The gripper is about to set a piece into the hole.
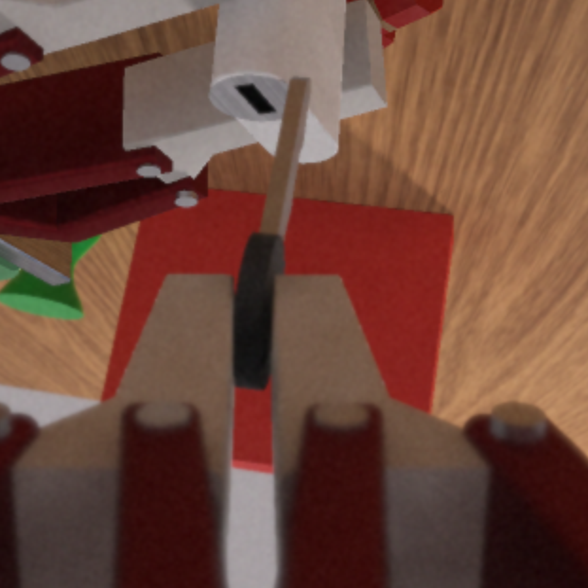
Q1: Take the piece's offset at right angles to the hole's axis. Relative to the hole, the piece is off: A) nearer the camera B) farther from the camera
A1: A
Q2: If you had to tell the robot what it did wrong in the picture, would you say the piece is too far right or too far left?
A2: I'd say it's too far right.
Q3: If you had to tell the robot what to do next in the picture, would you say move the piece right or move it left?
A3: I'd say move it left.
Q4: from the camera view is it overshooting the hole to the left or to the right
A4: to the right
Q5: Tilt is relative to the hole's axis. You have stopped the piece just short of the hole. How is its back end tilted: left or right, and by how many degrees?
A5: Left, 6°
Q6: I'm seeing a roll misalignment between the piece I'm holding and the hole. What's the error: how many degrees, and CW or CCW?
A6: 19° CW
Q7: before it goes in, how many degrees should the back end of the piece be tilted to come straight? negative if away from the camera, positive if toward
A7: -10°
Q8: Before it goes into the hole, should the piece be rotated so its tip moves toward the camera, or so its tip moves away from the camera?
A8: It should be rotated so its tip moves toward the camera.
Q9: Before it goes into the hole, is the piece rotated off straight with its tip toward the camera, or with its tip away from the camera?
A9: It's rotated with its tip away from the camera.
